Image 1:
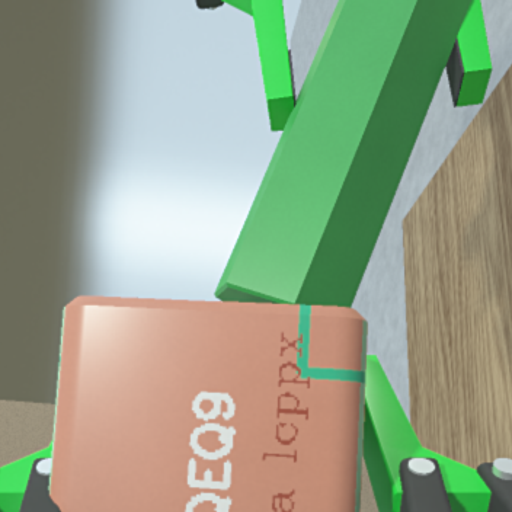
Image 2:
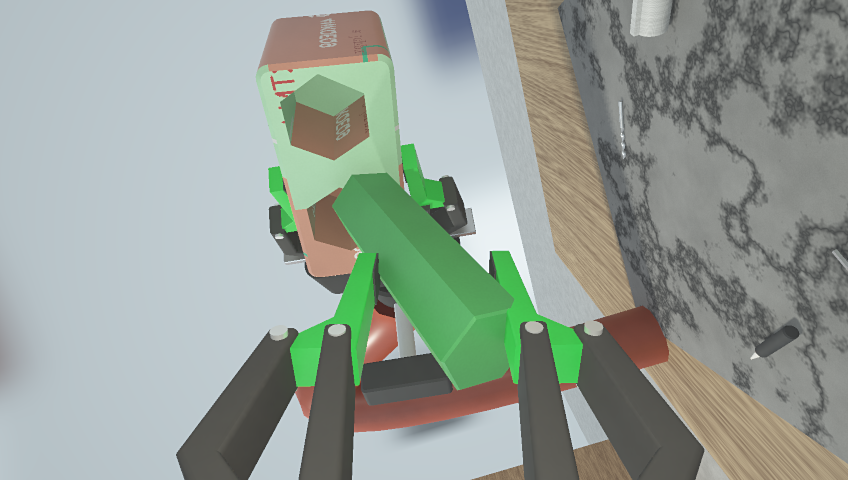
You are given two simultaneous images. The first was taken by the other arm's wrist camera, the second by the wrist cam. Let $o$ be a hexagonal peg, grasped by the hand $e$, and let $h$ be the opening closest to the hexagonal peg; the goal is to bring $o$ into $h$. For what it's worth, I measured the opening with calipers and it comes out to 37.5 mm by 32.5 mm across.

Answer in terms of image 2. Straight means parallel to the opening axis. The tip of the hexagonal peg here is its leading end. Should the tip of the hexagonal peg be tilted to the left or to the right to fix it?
The tip should be tilted to the right.
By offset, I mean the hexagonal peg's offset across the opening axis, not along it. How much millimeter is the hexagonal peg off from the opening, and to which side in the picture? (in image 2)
10.0 mm to the right
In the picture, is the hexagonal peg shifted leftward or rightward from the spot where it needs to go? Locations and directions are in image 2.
It's shifted rightward.
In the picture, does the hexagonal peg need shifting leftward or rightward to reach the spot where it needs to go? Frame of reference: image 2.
It needs shifting leftward.
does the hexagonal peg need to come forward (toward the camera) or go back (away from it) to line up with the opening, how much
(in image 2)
back, 13.1 mm
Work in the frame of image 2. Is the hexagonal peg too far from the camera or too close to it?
Too close to the camera, by 13.1 mm.
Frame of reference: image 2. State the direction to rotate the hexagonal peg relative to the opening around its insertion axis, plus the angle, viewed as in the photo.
clockwise, 17°
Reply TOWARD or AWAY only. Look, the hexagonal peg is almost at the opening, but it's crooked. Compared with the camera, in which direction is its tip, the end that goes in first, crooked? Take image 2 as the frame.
AWAY
